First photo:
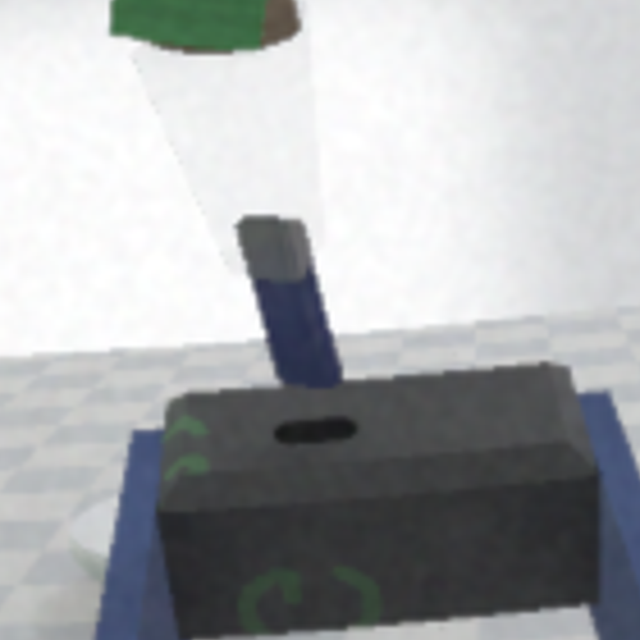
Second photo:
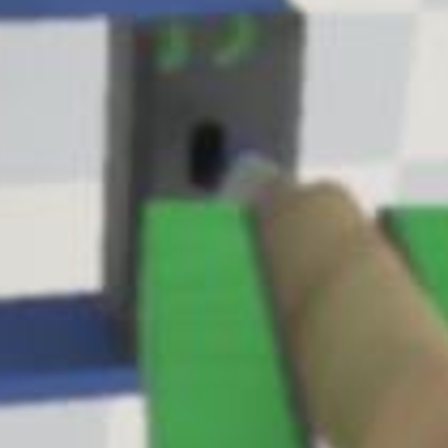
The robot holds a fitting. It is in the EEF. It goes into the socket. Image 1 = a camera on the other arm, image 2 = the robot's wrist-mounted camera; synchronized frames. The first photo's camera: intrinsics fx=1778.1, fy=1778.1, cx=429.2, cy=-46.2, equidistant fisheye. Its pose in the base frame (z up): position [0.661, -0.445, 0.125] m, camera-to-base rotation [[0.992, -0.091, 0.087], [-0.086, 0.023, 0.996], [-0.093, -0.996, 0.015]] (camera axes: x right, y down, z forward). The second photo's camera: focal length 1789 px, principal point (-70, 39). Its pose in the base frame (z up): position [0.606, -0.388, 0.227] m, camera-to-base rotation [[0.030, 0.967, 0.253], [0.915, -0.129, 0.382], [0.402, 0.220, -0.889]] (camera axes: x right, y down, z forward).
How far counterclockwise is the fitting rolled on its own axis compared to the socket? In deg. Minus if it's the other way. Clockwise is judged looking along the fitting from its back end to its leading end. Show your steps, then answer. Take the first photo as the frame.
Across its leading end, its midline runs from (277, 373) to (342, 381)
Matched to the socket, that would run from (274, 383) to (346, 370)
So it's rolled about 27° clockwise
=> -27
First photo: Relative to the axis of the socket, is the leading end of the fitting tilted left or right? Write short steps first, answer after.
Leading end at (310, 377)
20 mm back along its center line: (257, 176)
If it were straight, that would be at (287, 160)
The difference has a component of 31.9 px left
At about 12.91 px/mm, that's 31.9 / 12.91 = 2.5 mm
Its back end leans asin(2.5 / 20) = 7° that way, so its leading end points right
=> right
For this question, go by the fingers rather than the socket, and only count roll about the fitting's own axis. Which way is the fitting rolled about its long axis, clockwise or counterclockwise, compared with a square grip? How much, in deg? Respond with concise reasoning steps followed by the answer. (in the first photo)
Across its leading end, its midline runs from (277, 373) to (342, 381)
Square in the fingers, that would run from (274, 383) to (346, 370)
So it's rolled about 27° clockwise
=> clockwise, 27°
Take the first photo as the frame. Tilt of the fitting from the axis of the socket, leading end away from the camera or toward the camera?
away
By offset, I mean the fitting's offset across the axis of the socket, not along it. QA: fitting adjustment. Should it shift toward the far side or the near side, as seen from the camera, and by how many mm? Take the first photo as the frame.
Near side, 1.8 mm
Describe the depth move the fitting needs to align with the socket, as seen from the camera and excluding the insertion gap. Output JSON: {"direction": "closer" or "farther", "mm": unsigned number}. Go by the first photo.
{"direction": "closer", "mm": 1.8}
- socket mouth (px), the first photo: (315, 430)
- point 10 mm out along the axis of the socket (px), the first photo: (304, 327)
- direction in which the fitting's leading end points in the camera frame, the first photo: [0.17, 0.89, 0.42]
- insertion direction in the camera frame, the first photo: [0.06, 0.94, 0.32]
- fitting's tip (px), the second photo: (235, 169)
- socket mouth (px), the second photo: (207, 156)
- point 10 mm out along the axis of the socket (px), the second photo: (231, 191)
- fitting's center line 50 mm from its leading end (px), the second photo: (342, 325)
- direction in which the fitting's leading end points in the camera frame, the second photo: [0.03, -0.13, 0.99]
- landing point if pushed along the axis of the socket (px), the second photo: (225, 155)
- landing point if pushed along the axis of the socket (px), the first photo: (314, 418)
